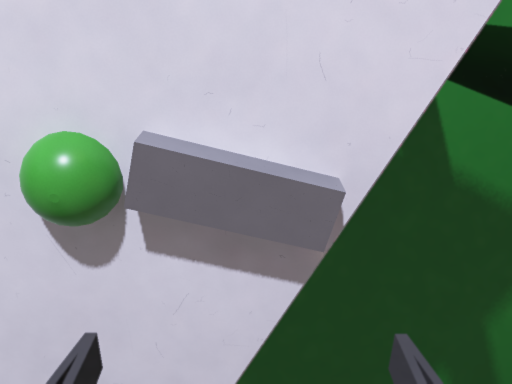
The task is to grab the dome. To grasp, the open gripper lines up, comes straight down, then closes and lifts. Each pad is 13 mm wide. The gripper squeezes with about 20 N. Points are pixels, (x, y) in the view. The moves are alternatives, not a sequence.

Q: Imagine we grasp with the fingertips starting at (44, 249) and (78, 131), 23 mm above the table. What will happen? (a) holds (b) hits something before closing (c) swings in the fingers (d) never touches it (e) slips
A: e

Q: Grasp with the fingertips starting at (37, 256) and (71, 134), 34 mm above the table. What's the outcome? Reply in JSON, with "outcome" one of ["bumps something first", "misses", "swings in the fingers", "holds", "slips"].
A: {"outcome": "misses"}
